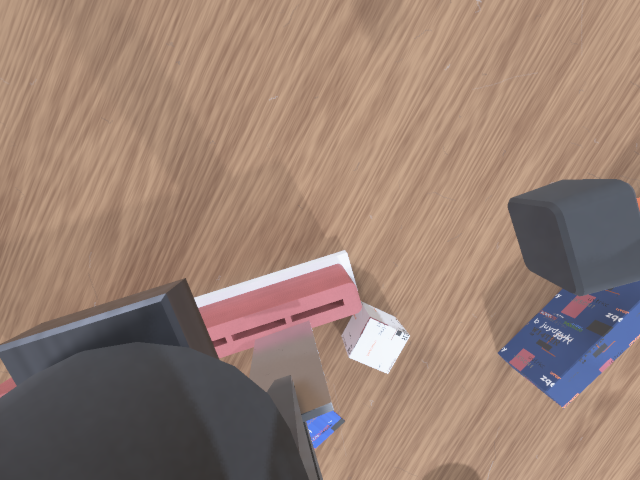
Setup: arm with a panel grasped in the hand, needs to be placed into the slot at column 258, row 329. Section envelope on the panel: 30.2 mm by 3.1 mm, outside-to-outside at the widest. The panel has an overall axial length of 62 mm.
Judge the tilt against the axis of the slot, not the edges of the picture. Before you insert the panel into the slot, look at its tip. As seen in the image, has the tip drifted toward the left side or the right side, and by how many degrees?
The left side, 3.2 degrees
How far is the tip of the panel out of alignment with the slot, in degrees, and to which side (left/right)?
3.2 degrees, left
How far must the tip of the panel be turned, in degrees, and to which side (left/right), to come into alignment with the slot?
3.2 degrees, right
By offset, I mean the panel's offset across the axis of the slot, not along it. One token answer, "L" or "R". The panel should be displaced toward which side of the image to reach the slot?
L
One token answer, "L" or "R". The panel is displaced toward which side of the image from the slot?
R
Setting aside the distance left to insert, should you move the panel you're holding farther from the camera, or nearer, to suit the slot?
Farther
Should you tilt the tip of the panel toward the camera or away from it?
toward
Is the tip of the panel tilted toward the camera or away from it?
away
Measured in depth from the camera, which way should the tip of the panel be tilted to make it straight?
Toward the camera
